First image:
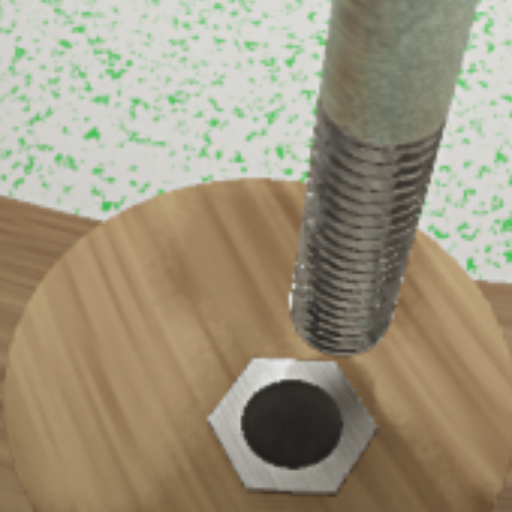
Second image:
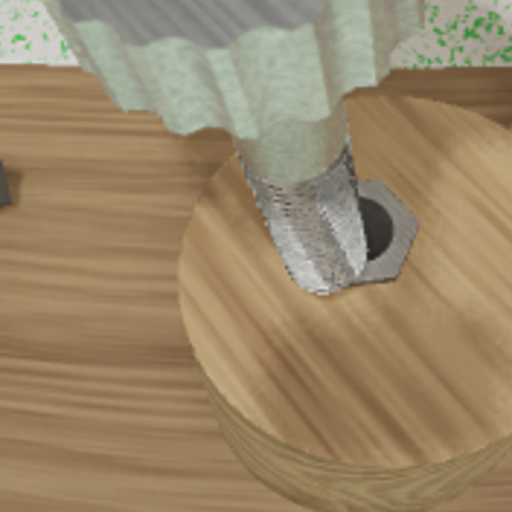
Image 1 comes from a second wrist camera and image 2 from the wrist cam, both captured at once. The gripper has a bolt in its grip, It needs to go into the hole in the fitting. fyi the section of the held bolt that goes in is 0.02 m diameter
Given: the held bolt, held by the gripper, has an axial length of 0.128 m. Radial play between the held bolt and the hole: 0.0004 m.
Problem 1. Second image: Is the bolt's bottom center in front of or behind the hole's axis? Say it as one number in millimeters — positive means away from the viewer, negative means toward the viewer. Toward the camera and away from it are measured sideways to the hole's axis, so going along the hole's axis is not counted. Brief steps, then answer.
The second image: bottom at (325, 255), hole at (354, 229)
The first image: bottom at (339, 317), hole at (291, 423)
Let g be the gap along the axis, d the offset away from the second image's camera, and s the offset to the right in the second image
s ≈ -6.9 mm
In the second image it looks -6.6 mm out along the axis: 0.48 g + 0.88 d + 0.03 s = -6.6
In the first image it looks 19.4 mm out along the axis: 0.3 g - 0.87 d + 0.4 s = 19.4
Solving: g = 20.5 mm, d = -18.4 mm
So: -18.4
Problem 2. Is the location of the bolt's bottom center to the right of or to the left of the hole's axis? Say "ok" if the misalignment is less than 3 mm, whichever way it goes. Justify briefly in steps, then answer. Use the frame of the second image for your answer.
Bottom at (325, 255), hole at (354, 229)
Gap along the axis ≈ 20.6 mm
Pushed straight in, it lands at (324, 290)
Its miss has a component of 26.8 px to the left
Scale that way ≈ 3.87 px/mm
Offset = 26.8 / 3.87 = 6.9 mm
So: left
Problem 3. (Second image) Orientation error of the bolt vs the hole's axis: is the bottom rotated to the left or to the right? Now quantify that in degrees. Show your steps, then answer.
Bottom at (325, 255)
50 mm back along its center line: (300, 167)
If it were straight, that would be at (328, 135)
The difference has a component of 25.3 px to the left
At about 5.41 px/mm, that's 25.3 / 5.41 = 4.7 mm
Its rear end leans asin(4.7 / 50) = 5° that way, so its bottom points to the right
So: right, 5 deg
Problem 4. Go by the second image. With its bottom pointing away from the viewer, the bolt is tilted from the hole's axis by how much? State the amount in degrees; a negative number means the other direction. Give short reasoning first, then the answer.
If it were straight, the bolt would be seen about 27° from end-on
It's seen about 20° from end-on
Its rear end leans 27 - 20 = 7° toward the viewer, so its bottom points away from the viewer
So: 7
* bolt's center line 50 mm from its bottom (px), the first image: (371, 160)
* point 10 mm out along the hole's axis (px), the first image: (288, 409)
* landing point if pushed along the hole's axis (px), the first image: (341, 353)
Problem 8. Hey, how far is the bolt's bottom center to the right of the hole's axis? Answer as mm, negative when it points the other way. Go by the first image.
12.5
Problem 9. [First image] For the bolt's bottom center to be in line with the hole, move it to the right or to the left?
left
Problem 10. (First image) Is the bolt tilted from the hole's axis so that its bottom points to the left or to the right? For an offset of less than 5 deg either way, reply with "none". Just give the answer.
left
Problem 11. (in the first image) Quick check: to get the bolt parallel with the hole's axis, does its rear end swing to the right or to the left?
left
